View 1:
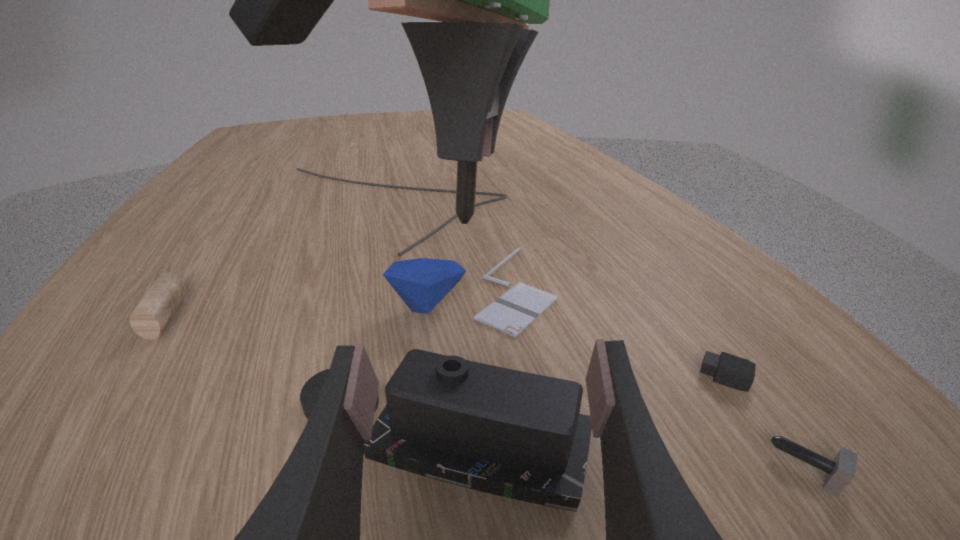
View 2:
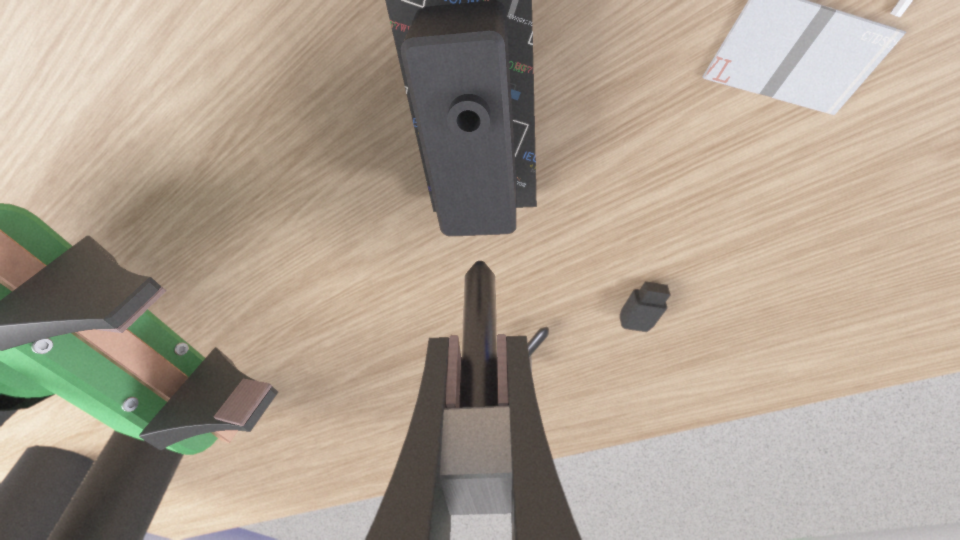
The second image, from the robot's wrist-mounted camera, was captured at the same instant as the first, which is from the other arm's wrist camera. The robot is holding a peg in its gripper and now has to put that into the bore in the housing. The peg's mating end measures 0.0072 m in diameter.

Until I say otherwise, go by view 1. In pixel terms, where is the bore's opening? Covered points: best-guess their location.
(452, 365)
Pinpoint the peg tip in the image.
(464, 222)
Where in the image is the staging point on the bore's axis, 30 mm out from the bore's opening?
(452, 308)
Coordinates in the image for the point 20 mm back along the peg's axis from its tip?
(466, 171)
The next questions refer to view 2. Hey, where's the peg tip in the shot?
(480, 264)
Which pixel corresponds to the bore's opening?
(468, 121)
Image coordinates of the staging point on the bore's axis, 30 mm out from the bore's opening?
(461, 173)
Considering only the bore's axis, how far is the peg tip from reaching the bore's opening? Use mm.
64.8 mm
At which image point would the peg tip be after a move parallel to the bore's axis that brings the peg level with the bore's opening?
(490, 125)
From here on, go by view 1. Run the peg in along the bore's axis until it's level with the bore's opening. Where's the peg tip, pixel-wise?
(461, 356)
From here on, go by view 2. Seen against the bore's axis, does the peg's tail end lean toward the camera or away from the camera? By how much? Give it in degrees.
0°
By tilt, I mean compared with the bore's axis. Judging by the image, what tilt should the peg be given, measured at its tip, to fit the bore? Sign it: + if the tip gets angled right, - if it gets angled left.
3°
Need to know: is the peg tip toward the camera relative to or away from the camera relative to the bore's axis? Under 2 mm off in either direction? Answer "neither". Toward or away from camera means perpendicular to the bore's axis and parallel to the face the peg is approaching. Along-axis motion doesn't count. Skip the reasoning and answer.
neither
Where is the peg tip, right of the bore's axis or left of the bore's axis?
Right
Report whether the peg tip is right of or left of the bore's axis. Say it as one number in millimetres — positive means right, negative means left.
7.5
